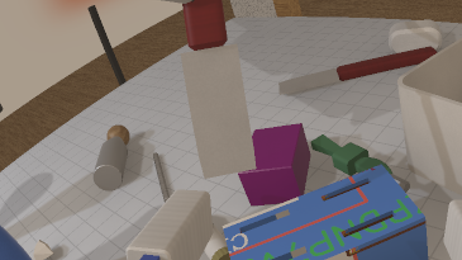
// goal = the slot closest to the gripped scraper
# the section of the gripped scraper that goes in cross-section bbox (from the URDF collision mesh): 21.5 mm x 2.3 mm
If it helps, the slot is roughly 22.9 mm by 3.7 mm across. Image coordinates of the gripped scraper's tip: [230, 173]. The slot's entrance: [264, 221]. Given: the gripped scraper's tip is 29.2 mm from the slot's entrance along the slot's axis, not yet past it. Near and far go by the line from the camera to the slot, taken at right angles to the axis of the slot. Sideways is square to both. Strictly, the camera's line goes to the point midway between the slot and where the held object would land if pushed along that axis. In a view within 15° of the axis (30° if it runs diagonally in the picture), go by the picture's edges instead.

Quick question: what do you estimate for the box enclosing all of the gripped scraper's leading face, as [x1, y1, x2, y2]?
[204, 168, 256, 178]
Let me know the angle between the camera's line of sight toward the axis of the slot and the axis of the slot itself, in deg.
50
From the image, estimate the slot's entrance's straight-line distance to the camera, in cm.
19.1 cm
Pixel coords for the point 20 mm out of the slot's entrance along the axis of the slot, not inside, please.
[250, 186]
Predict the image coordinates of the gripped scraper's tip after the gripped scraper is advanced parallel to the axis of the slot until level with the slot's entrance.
[252, 226]
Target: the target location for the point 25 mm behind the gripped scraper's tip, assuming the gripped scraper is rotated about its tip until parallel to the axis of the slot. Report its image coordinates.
[208, 119]
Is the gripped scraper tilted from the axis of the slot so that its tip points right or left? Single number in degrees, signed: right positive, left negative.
-11
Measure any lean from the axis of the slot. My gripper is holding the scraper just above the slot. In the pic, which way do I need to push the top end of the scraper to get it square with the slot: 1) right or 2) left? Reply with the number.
2
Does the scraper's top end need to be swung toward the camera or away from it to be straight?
The top end needs to be swung toward the camera.
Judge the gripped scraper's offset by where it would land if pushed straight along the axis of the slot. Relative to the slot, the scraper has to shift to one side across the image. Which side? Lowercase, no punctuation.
right
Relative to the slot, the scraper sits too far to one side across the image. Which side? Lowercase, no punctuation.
left
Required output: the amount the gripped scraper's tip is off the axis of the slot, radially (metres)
0.0055
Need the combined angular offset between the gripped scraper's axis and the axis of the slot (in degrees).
21
